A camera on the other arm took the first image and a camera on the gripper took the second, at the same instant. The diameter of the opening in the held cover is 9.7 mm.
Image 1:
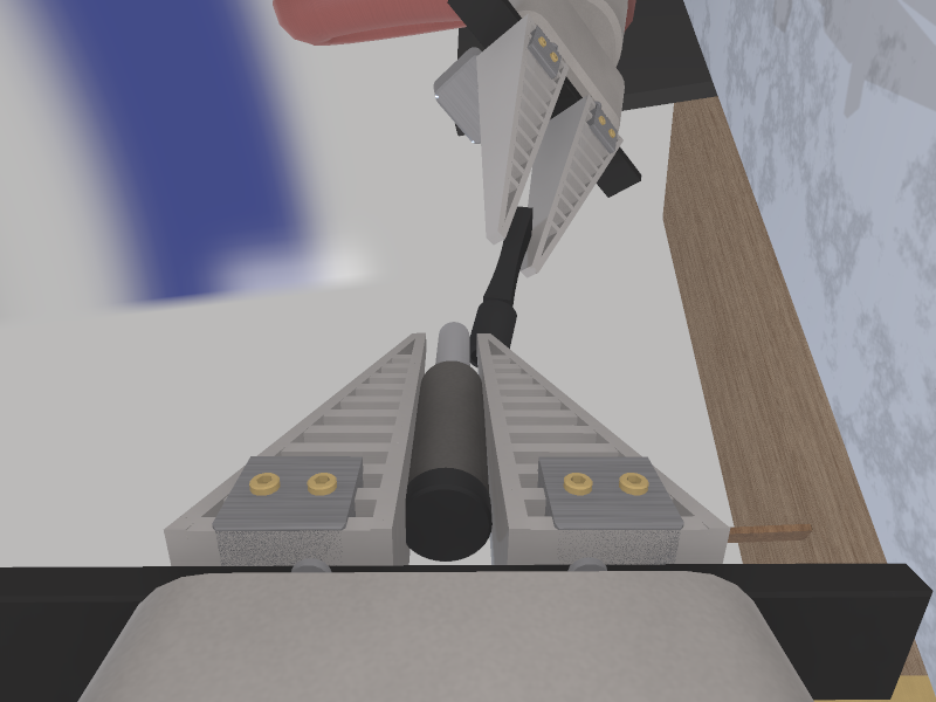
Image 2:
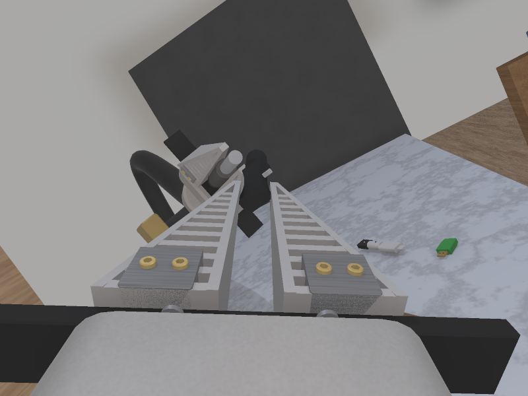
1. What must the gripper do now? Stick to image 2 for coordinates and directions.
Tilt the held cover's rear end 13° right and 30° toward the top of the picture, pivoting on its leading end. Shift the held cover 13 mm left and 1 mm toward the top of the picture. Then slide it straight on.
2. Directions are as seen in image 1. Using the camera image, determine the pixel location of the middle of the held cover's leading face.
[485, 358]
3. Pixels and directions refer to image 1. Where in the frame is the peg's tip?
[454, 336]
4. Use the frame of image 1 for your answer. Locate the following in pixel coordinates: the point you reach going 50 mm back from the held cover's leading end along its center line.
[513, 250]
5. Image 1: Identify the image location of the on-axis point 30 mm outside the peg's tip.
[455, 306]
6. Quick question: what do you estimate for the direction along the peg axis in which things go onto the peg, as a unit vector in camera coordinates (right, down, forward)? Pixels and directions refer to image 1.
[0.00, 0.38, -0.93]
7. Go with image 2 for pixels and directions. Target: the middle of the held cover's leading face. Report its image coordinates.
[256, 159]
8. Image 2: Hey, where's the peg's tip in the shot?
[235, 157]
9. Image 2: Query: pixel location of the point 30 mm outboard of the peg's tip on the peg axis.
[245, 145]
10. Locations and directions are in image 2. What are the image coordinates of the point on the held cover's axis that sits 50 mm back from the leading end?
[255, 187]
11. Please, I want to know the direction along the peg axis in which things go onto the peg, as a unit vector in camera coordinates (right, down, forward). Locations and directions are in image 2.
[-0.27, 0.11, 0.96]
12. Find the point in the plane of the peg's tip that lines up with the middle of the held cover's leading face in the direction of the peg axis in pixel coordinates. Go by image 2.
[255, 160]
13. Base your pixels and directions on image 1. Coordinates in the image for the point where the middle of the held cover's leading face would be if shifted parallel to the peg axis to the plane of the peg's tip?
[486, 363]
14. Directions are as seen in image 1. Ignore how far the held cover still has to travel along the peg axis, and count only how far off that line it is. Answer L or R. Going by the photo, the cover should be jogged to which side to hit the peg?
L
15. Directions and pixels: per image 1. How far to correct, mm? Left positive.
10 mm
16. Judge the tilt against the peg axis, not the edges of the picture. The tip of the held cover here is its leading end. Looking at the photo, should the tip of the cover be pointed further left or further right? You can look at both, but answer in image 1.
It should be pointed further right.
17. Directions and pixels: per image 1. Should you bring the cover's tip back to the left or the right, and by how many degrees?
The right, 13°
